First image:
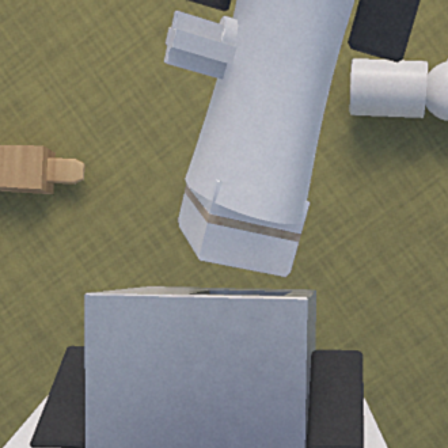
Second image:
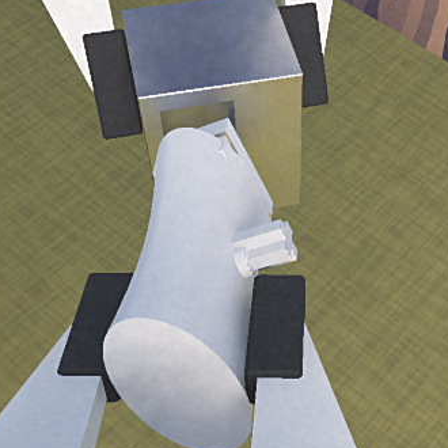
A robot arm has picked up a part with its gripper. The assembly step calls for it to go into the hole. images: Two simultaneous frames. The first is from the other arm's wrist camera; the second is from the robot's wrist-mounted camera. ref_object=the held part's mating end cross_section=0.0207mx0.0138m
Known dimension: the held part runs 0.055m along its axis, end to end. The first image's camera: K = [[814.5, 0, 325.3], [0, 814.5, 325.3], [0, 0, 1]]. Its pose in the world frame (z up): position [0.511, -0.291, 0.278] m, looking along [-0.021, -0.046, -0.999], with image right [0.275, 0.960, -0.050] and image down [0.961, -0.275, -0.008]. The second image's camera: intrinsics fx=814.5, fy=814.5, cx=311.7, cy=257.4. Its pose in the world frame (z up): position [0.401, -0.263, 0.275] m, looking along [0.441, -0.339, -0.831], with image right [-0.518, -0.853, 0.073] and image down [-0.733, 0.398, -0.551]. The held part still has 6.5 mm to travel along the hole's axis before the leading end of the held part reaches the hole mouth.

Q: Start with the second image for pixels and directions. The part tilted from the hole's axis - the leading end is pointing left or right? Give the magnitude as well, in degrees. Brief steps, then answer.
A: Leading end at (219, 169)
50 mm back along its center line: (185, 362)
If it were straight, that would be at (275, 391)
The difference has a component of 78.8 px left
At about 6.56 px/mm, that's 78.8 / 6.56 = 12.0 mm
Its back end leans asin(12.0 / 50) = 14° that way, so its leading end points right
So: 14° right
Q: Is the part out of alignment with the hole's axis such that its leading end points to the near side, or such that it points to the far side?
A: far side
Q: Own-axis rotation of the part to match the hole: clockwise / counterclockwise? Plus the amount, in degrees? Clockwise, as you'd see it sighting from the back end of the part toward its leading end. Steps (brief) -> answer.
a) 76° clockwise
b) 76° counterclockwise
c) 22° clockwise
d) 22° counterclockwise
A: Across its leading end, its midline runs from (189, 179) to (250, 159)
Matched to the hole, that would run from (185, 168) to (253, 169)
So it's rolled about 22° counterclockwise
So: c
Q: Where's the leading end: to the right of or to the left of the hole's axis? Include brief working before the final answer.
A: Leading end at (219, 169), hole at (201, 145)
Gap along the axis ≈ 6.5 mm
Pushed straight in, it lands at (213, 146)
Its miss has a component of 11.4 px right
Scale that way ≈ 5.05 px/mm
Offset = 11.4 / 5.05 = 2.3 mm
So: right
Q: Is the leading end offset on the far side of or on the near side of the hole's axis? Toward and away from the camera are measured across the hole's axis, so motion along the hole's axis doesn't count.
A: far side
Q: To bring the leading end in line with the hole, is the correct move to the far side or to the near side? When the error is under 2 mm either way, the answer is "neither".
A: neither
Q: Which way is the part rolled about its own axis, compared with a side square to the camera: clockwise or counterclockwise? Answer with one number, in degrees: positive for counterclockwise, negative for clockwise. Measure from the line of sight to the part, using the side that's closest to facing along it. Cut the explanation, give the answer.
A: 34
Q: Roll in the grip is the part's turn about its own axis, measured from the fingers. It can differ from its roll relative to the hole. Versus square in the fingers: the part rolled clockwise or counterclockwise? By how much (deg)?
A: 22° counterclockwise
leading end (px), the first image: (229, 250)
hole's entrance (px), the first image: (243, 292)
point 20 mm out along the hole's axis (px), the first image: (245, 163)
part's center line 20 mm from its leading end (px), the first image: (262, 124)
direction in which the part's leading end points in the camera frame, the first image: [-0.27, 0.92, 0.27]
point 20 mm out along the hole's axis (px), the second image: (219, 220)
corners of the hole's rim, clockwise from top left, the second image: (159, 111), (234, 100), (239, 176), (172, 187)
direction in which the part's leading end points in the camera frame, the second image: [0.01, -0.66, 0.75]
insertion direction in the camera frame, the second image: [-0.25, -0.77, 0.59]
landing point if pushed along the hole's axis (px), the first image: (229, 292)
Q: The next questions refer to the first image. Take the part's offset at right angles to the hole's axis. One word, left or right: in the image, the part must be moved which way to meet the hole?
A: right
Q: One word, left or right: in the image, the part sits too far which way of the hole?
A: left
